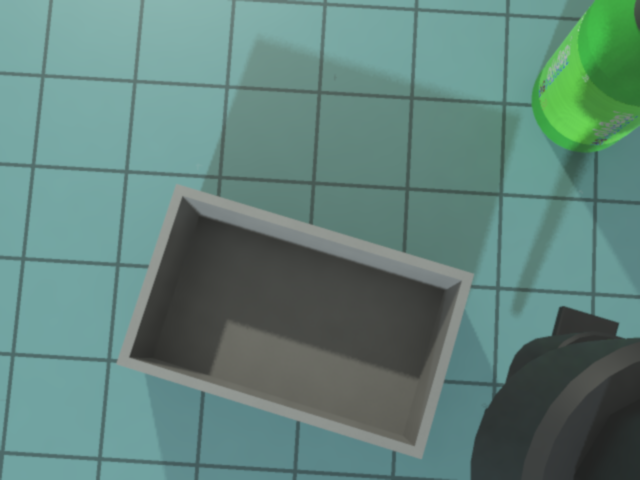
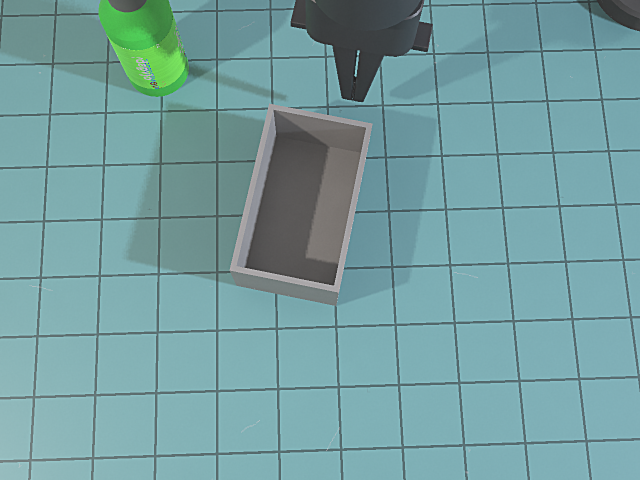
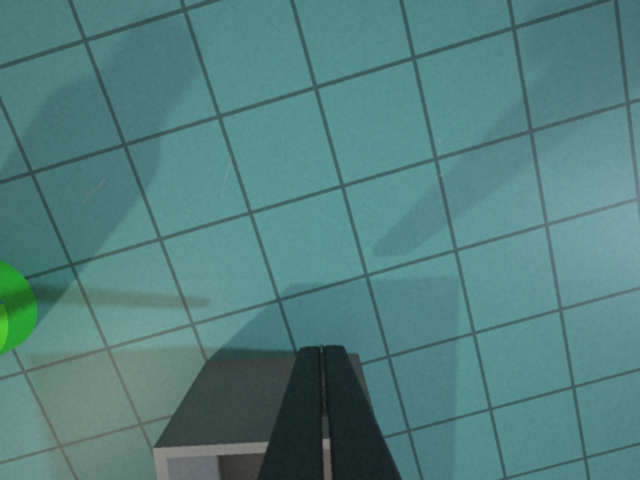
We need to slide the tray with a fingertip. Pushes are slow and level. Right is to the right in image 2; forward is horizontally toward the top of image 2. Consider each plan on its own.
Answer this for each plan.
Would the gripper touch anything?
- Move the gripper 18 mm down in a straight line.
No
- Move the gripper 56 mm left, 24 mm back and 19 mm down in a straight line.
Yes
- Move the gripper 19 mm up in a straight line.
No
